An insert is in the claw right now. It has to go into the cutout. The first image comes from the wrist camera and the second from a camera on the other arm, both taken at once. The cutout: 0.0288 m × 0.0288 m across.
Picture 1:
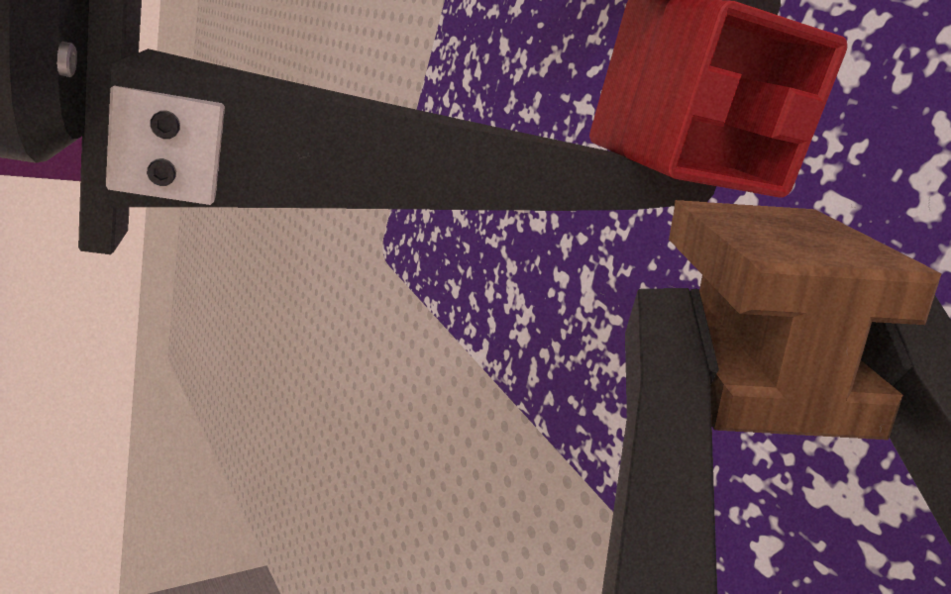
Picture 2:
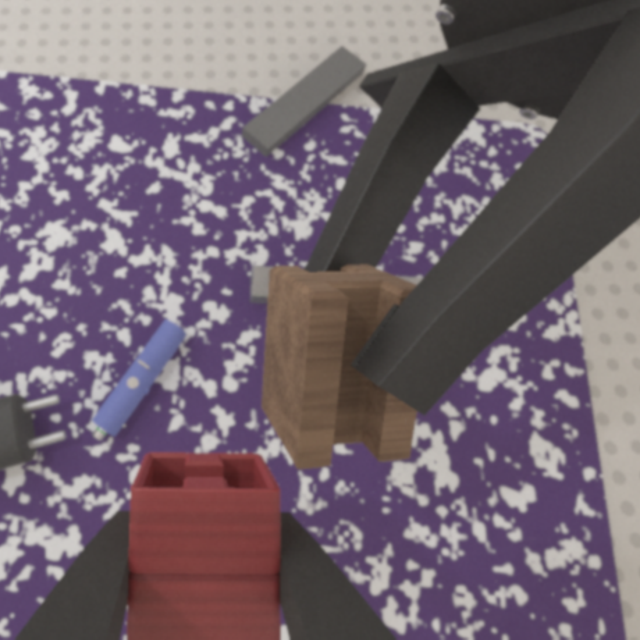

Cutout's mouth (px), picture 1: (760, 107)
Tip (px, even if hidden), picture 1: (729, 269)
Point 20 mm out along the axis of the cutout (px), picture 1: (840, 127)
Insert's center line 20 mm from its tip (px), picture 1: (768, 305)
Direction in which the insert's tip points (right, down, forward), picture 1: [0.00, -0.35, 0.94]
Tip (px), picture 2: (328, 434)
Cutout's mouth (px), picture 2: (204, 468)
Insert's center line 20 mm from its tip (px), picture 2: (336, 361)
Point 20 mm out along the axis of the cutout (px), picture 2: (205, 388)
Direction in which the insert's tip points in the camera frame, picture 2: [-0.02, 0.97, 0.26]
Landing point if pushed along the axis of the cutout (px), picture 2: (328, 471)
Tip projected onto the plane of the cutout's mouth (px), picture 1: (701, 254)

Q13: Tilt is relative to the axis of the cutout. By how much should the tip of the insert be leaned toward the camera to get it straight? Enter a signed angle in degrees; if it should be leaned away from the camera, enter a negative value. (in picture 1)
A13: 20°

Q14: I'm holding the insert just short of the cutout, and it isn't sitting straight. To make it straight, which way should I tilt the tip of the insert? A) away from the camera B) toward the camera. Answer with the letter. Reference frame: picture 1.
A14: B

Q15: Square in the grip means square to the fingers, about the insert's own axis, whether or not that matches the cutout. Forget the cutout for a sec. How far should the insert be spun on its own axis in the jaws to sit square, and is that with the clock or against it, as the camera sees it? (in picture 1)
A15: 5 degrees against the clock

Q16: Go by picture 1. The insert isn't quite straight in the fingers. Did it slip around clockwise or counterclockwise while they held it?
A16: It slipped around clockwise, 5 degrees.

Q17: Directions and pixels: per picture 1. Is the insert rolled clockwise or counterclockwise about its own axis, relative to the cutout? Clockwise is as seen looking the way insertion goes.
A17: Counterclockwise

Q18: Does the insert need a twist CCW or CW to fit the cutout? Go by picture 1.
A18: It needs a 9° twist CW.

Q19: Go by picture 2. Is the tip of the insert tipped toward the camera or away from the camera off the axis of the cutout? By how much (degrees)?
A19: Away, 20°

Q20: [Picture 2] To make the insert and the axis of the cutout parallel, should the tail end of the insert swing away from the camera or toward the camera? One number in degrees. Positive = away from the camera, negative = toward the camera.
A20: 20

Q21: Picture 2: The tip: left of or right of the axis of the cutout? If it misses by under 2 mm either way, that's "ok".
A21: Right
